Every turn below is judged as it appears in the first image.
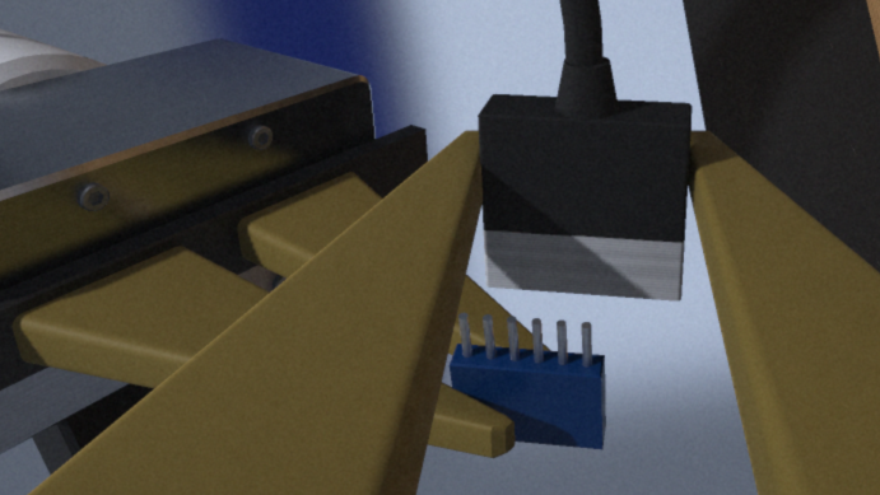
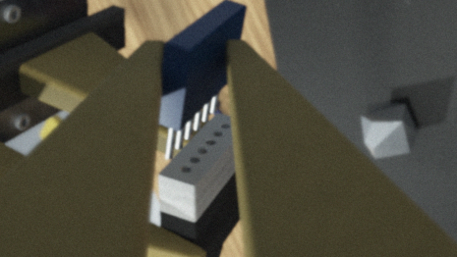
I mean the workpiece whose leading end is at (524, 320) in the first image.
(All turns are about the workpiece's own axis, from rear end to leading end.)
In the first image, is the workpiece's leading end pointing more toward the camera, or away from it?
Toward

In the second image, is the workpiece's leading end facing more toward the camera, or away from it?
Away

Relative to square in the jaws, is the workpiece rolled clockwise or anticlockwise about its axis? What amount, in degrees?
27° anticlockwise
